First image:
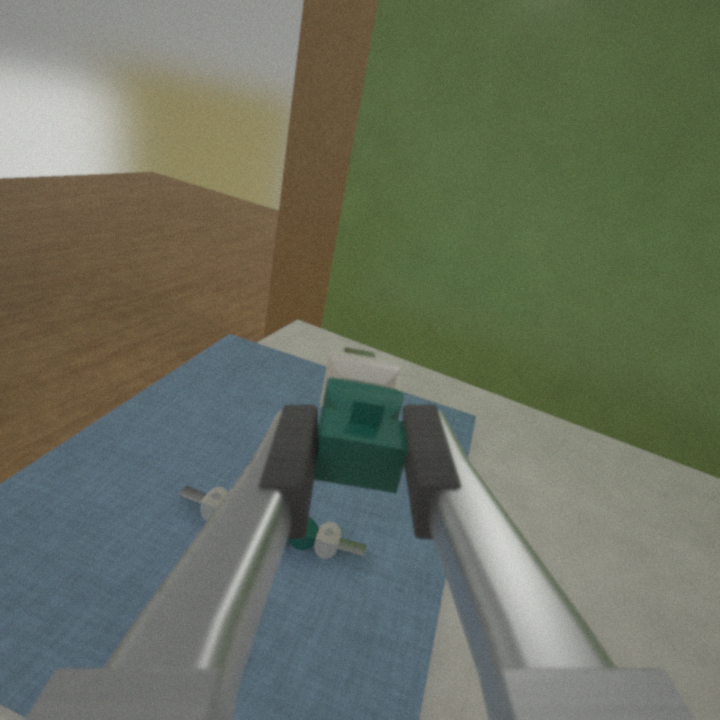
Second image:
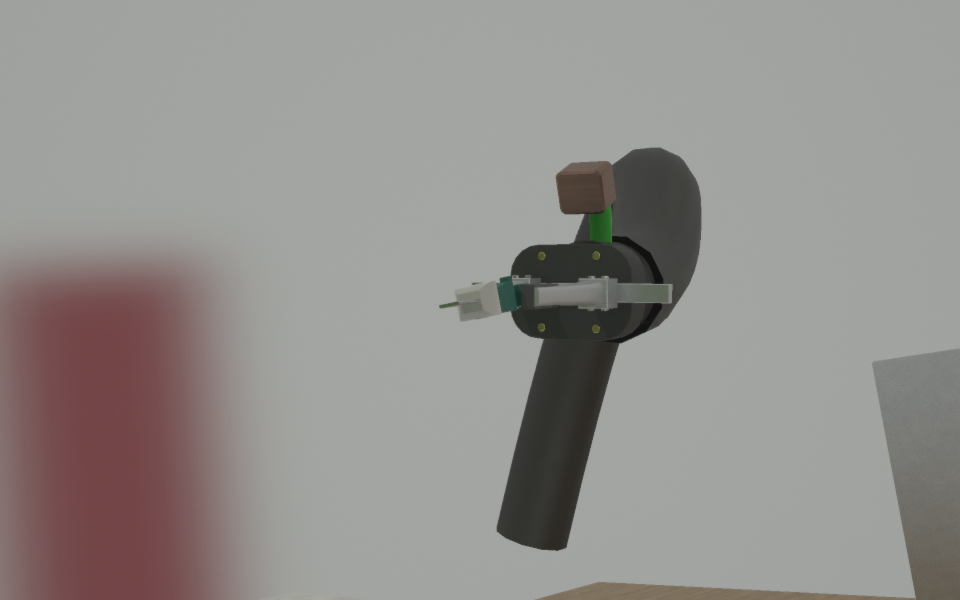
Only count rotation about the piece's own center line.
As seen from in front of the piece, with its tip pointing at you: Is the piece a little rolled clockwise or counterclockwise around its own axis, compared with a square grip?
counterclockwise

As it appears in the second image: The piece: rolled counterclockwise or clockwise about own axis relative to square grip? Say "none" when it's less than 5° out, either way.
counterclockwise

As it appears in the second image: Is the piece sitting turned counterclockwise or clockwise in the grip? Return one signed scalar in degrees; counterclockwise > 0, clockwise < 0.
11

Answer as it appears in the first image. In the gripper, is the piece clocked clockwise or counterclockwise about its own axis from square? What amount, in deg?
11° clockwise
